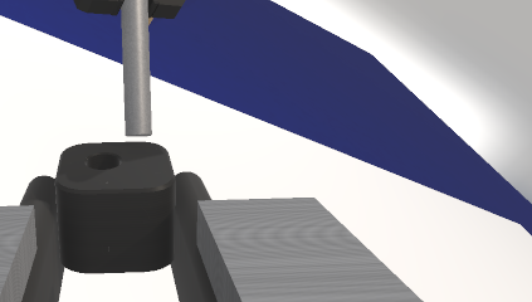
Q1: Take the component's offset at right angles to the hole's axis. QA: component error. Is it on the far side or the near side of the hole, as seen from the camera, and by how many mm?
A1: Far side, 10.9 mm
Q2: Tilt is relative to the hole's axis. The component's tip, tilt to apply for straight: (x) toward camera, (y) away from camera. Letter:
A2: y
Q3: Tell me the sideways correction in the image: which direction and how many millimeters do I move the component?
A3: Left, 7.5 mm
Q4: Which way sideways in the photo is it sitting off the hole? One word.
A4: right
